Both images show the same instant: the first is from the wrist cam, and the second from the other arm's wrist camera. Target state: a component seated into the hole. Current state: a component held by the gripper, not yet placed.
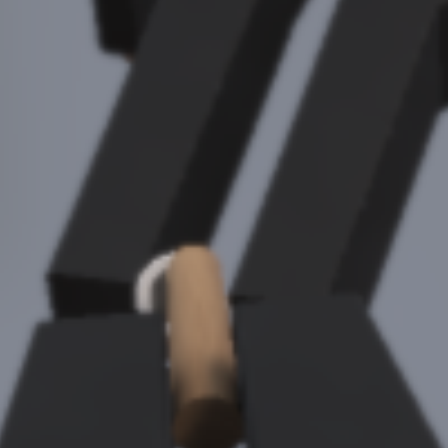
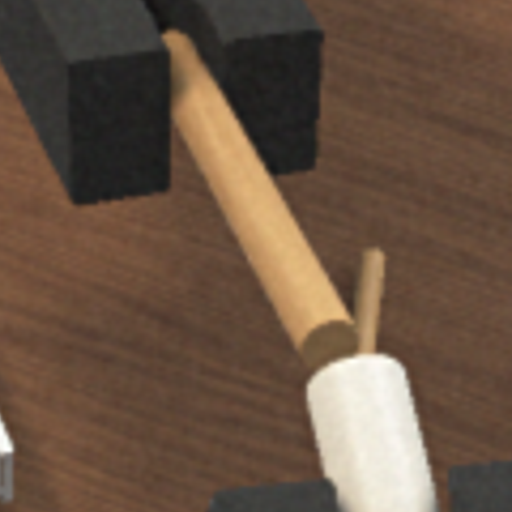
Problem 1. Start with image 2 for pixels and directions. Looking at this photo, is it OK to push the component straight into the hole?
Not yet. Swing the component's back end 11° to the right and 23° nearer to the camera, pivoting on its tip. Shift the component 1.3 mm to the right and 2.0 mm further from the camera. Then guide it straight in.
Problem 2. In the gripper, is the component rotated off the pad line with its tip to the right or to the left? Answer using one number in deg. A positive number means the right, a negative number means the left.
0
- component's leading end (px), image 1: (194, 272)
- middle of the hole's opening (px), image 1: (178, 295)
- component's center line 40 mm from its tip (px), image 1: (205, 396)
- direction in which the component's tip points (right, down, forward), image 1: [-0.01, -0.28, 0.96]
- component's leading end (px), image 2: (330, 345)
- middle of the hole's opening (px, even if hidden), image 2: (354, 377)
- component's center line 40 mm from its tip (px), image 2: (192, 98)
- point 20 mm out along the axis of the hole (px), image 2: (304, 170)
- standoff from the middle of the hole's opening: 2.3 mm
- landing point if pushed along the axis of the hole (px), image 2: (336, 371)
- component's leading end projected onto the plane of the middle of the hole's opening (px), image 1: (196, 277)
